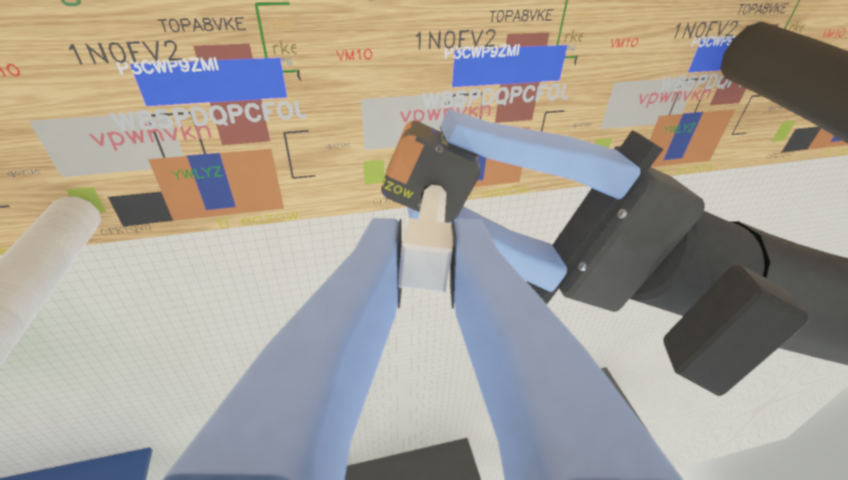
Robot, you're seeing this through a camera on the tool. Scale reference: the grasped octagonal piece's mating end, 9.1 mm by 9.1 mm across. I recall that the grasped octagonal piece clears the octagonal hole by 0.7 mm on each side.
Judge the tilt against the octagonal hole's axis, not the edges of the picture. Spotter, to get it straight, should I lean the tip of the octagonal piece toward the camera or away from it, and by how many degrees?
Toward the camera, 7°
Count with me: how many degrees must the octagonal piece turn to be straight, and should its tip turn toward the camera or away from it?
7 degrees, toward the camera.
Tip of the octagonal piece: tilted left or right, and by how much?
Right by 2°
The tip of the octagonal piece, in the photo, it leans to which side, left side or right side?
right
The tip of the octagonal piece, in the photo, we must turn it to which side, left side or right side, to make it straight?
left
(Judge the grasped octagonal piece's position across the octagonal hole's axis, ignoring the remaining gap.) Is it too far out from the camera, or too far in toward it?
Too far in toward the camera, 1 mm.
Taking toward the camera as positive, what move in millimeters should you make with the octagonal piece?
-1 mm
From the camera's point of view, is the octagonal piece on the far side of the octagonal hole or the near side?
The near side
